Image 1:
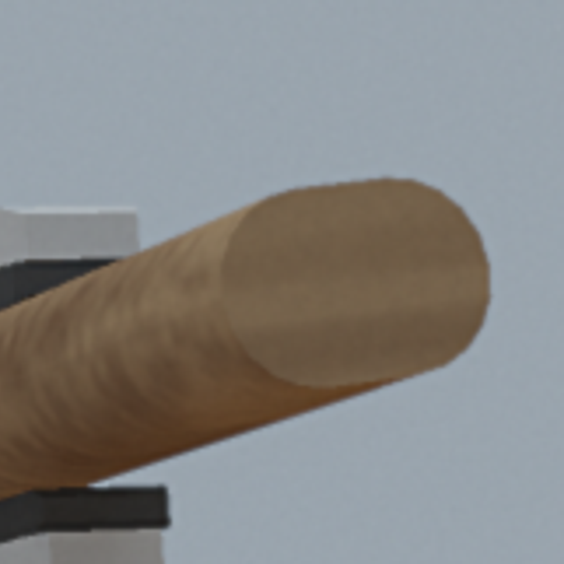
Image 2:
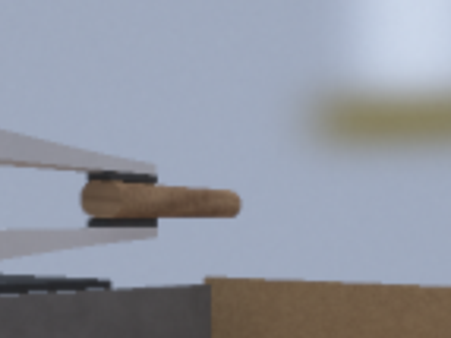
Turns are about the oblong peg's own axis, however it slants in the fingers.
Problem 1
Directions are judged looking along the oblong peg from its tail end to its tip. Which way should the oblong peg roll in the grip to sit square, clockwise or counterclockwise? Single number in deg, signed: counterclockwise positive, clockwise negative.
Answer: 5
